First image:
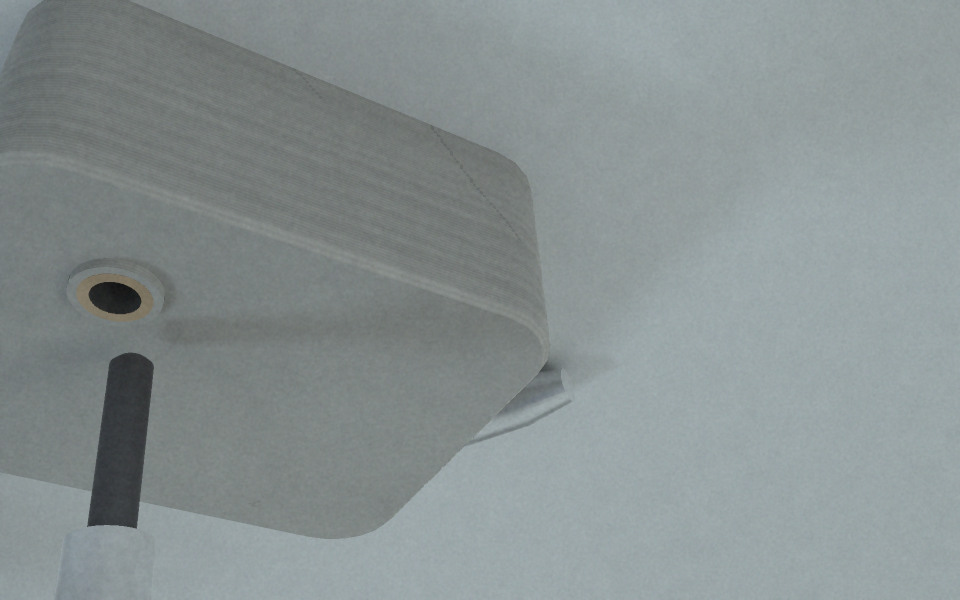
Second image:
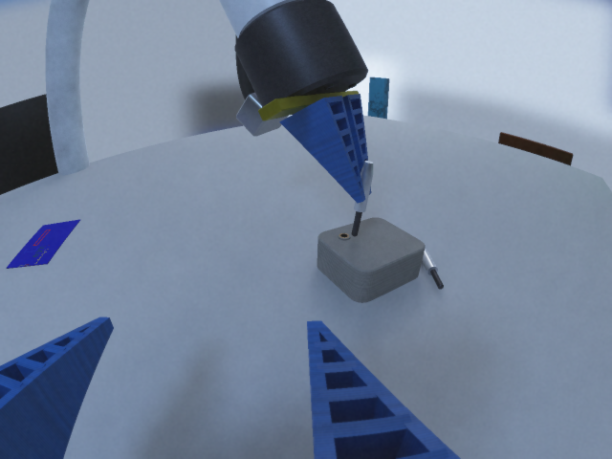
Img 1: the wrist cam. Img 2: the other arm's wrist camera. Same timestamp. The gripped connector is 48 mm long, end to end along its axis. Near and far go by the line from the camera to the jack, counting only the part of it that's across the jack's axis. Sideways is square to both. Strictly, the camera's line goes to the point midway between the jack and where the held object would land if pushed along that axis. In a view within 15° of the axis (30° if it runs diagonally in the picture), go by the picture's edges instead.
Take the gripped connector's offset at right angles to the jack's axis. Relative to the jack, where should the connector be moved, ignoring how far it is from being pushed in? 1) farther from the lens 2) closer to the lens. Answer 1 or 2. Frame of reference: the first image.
2
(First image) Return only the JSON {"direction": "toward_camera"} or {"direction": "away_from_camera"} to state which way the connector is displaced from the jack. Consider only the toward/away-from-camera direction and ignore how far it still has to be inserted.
{"direction": "away_from_camera"}
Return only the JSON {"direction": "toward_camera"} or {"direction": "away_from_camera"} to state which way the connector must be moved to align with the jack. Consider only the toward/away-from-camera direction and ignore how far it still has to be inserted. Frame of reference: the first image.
{"direction": "toward_camera"}
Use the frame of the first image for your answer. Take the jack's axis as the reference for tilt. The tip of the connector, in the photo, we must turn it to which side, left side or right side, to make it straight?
right
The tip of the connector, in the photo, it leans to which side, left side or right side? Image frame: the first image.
left
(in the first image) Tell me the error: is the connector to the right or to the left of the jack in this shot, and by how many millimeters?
To the right, 2.7 millimeters
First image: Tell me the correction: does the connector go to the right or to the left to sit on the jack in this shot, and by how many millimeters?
To the left, 2.7 millimeters
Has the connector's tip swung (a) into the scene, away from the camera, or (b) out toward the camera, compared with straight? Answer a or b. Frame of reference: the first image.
b
